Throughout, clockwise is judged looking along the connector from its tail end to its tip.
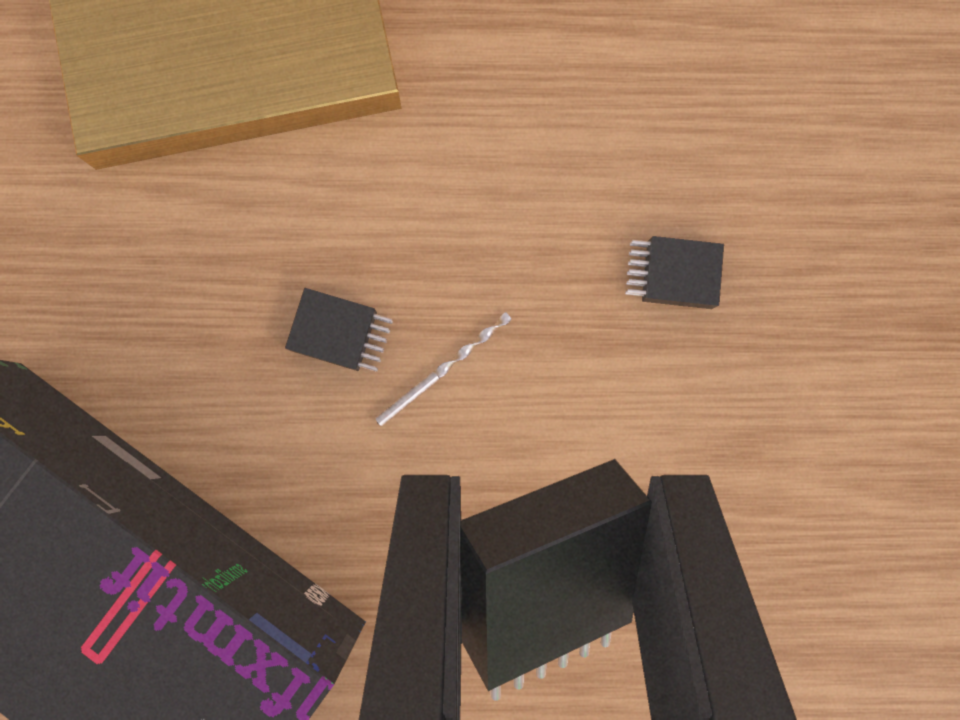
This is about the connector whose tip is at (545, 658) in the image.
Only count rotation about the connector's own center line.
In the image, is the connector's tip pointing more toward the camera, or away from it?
away
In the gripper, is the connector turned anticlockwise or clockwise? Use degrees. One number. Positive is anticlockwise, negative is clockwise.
26
